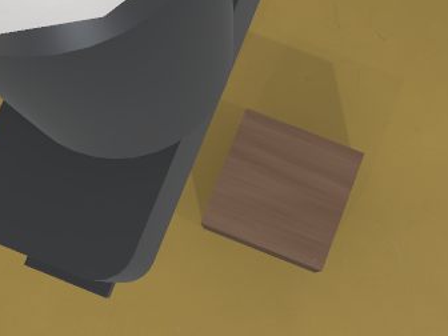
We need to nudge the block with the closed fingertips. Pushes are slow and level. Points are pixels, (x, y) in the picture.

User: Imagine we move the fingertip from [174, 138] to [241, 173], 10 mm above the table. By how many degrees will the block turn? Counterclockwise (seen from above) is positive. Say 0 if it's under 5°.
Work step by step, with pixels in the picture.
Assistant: In the picture, it goes mostly right.
The center of mass is at [281, 192].
The push's line passes through the center of mass.
Pushing right, through the center of mass, slides it with almost no turn.
Answer: 0
